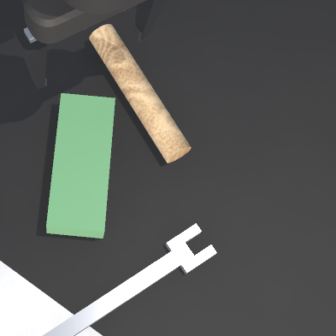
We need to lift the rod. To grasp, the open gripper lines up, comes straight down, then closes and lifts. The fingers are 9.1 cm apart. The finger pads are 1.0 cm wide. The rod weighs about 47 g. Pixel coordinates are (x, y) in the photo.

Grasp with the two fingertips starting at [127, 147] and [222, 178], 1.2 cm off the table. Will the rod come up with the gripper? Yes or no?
No
